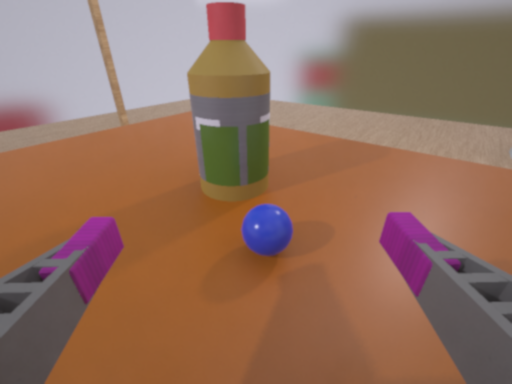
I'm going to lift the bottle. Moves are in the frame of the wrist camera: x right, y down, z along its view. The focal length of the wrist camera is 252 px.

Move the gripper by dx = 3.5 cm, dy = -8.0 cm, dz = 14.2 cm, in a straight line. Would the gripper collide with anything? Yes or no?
Yes
